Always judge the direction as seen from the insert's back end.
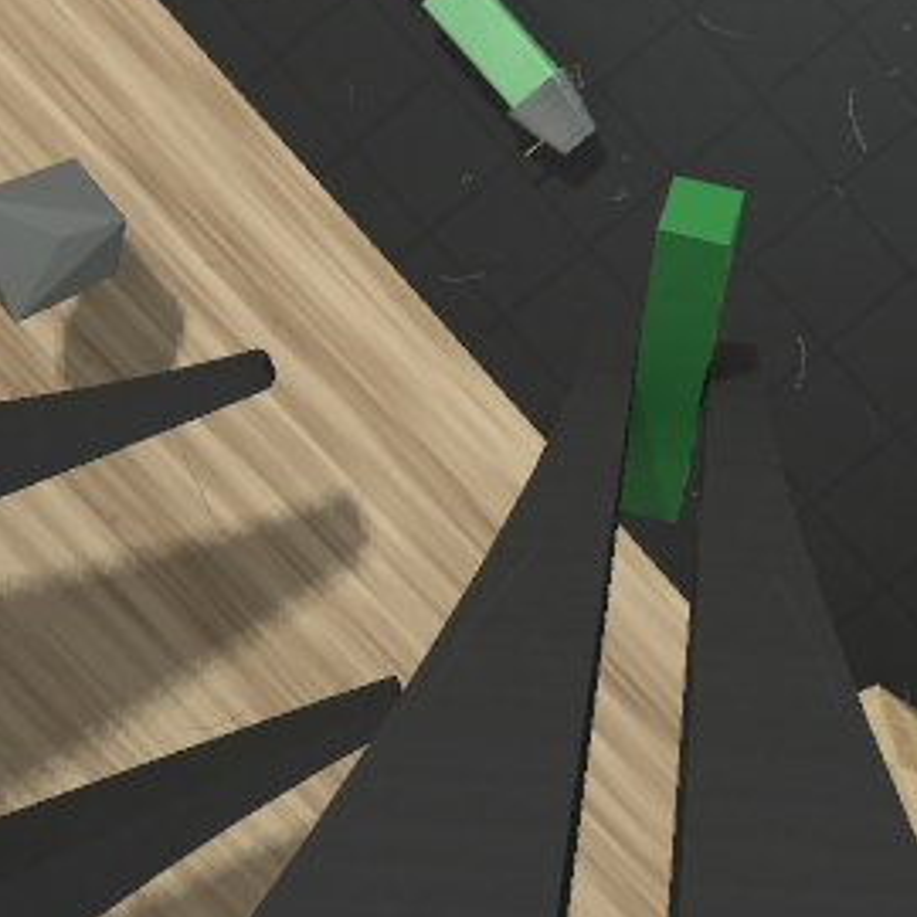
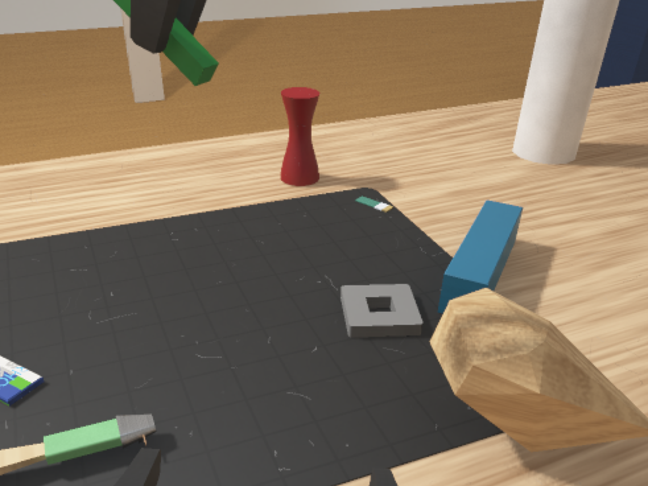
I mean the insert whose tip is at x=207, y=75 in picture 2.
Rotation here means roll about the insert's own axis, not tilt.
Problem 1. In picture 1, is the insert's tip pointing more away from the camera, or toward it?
away
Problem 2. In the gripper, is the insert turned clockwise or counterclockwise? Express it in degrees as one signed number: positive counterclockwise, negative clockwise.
-8.6
